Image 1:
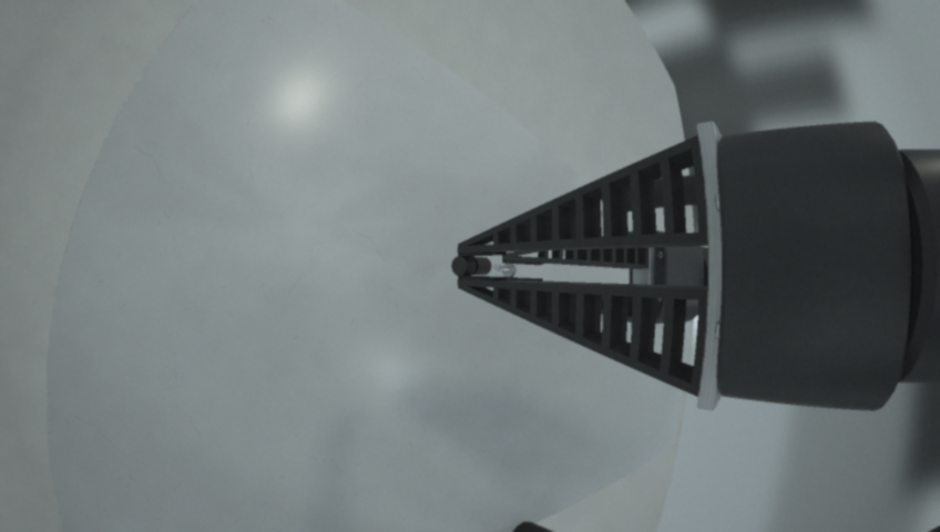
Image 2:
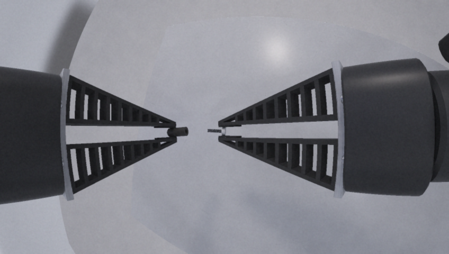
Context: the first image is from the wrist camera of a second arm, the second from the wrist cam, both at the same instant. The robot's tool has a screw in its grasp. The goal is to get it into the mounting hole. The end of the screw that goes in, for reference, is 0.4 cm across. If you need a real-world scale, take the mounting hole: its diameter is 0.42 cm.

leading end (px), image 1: x=495, y=267
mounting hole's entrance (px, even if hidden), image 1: x=484, y=266
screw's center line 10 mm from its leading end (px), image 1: x=503, y=268
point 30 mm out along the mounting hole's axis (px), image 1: x=511, y=266
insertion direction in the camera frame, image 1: [-0.61, 0.00, -0.79]
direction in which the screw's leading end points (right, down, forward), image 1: [-0.55, -0.12, -0.83]
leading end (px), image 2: x=207, y=130
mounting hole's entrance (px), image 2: x=186, y=131
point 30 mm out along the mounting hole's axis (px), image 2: x=212, y=129
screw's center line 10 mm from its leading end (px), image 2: x=216, y=130
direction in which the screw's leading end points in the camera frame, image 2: [-0.99, -0.05, 0.15]
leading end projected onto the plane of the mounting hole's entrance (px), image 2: x=189, y=131
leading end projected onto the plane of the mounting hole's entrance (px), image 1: x=474, y=267

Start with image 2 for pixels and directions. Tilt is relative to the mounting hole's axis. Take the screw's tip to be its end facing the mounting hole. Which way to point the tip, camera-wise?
Away from the camera.

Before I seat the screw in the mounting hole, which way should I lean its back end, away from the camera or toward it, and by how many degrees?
Toward the camera, by 4.2 degrees.

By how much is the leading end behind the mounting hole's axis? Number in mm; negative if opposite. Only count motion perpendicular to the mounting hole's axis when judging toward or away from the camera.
+7.1

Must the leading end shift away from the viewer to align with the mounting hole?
no

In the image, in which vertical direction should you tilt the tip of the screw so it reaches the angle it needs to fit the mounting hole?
Down

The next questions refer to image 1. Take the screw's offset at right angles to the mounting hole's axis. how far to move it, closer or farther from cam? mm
closer, 7.1 mm

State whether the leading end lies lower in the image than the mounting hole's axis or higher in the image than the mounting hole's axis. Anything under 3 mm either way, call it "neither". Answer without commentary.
neither

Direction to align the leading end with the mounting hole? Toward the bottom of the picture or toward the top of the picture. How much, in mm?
0.6 mm up

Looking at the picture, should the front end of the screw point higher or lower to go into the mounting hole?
lower

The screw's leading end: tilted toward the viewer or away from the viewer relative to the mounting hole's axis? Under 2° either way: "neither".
toward
